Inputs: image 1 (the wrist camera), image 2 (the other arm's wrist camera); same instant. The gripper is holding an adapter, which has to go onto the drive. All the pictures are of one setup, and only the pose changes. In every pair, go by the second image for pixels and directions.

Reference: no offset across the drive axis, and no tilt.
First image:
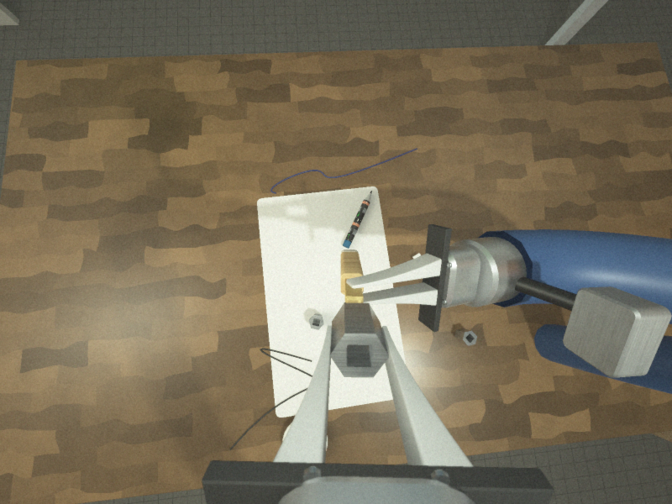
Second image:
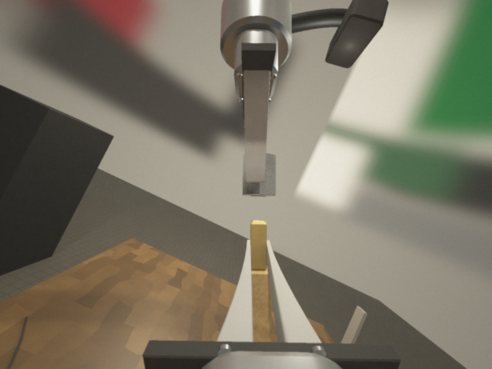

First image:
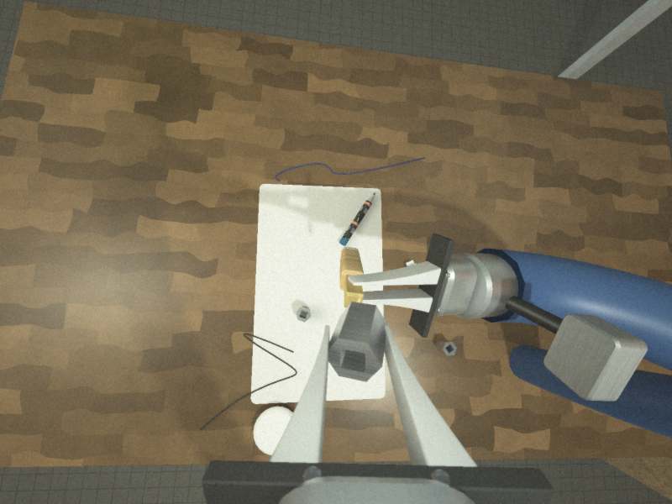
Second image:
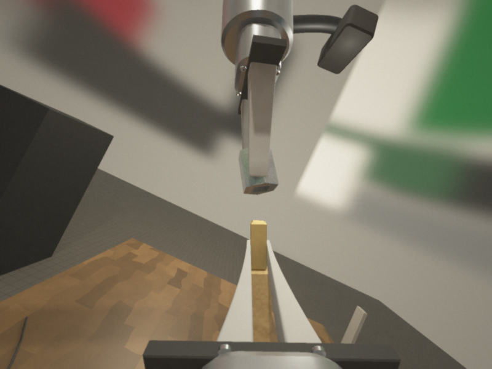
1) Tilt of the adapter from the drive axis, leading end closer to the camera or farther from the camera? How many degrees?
12° closer

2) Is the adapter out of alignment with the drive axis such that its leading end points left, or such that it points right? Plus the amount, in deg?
10° right

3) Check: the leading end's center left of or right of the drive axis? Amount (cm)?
0.17 cm right

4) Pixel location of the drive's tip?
(258, 221)

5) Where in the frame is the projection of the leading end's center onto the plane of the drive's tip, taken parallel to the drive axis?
(260, 221)

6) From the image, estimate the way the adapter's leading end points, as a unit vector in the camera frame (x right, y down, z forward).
[0.14, 0.93, -0.33]

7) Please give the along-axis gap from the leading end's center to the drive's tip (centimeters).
2.54
